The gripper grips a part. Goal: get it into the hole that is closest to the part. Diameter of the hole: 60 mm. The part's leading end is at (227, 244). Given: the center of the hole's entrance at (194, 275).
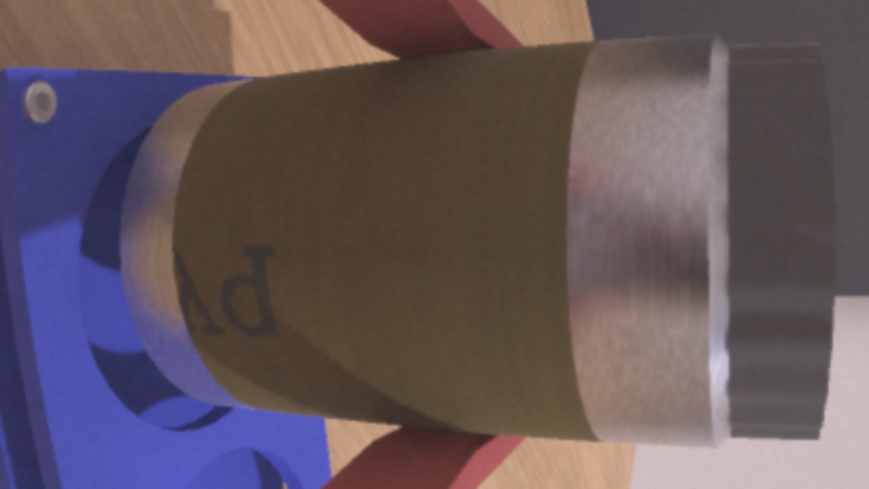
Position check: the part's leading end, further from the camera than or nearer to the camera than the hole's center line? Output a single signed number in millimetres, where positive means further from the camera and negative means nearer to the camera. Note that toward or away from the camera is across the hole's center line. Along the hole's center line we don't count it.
0
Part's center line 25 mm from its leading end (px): (341, 243)
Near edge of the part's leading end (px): (120, 241)
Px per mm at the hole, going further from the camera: 3.4
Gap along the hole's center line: 8 mm
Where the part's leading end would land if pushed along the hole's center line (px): (193, 244)
